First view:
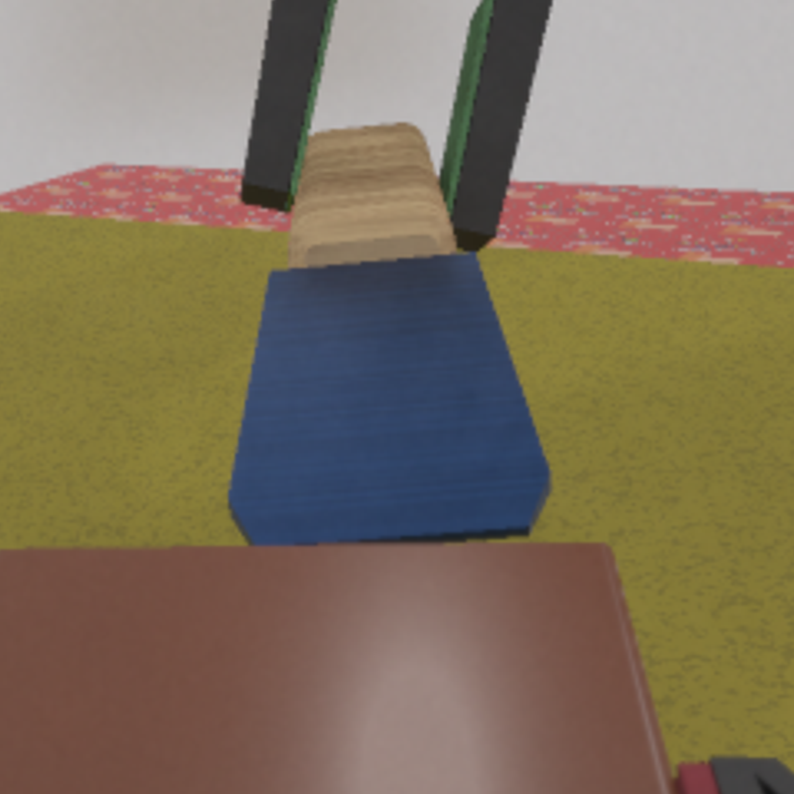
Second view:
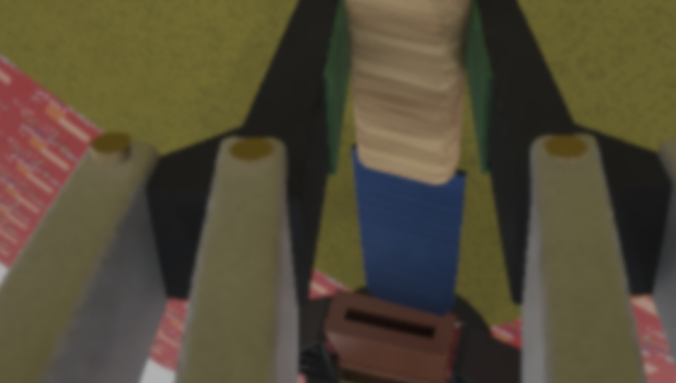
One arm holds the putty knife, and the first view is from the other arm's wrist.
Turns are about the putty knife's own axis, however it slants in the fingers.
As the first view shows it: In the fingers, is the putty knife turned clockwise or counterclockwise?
Counterclockwise
